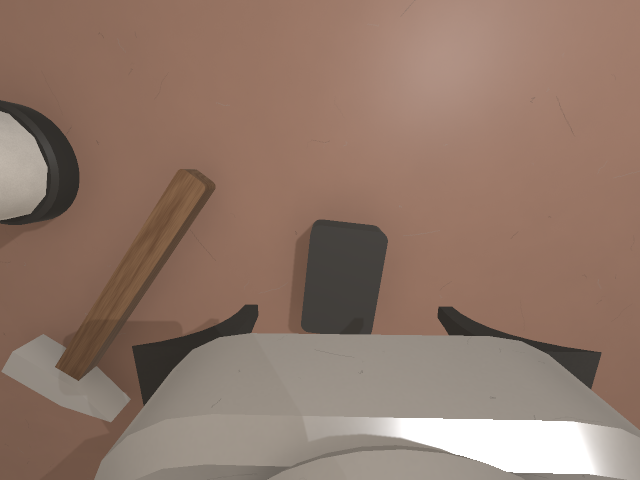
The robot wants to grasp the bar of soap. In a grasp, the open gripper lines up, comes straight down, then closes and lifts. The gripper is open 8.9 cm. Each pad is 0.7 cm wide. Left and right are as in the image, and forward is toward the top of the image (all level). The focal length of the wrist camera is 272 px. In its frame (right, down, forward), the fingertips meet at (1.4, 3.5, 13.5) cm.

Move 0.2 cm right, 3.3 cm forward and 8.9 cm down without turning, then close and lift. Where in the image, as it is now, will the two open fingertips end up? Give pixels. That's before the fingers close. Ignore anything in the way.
(286, 216) and (400, 216)

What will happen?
A finger catches its edge, and pushes it aside.

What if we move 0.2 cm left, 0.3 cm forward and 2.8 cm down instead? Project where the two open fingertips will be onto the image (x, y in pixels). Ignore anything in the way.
(265, 282) and (415, 283)
